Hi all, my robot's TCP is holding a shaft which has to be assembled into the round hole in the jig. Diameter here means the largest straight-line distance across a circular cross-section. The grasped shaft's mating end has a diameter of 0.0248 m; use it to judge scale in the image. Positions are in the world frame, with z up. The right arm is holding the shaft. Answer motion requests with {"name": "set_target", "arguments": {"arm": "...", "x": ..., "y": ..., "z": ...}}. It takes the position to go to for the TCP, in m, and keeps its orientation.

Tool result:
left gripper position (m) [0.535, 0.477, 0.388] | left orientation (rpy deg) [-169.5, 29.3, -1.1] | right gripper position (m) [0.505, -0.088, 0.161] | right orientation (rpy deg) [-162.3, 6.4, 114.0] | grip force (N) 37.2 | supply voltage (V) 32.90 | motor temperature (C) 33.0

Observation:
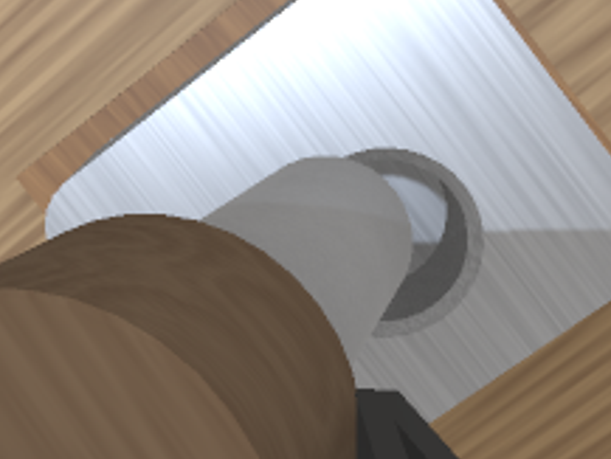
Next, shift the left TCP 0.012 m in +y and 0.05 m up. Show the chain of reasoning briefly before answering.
Now at [0.535, 0.477, 0.388]
Move by [0.000, 0.012, 0.050]
x: 0.535 + 0.000 = 0.535
y: 0.477 + 0.012 = 0.489
z: 0.388 + 0.050 = 0.438
Answer: {"name": "set_target", "arguments": {"arm": "left", "x": 0.535, "y": 0.489, "z": 0.438}}
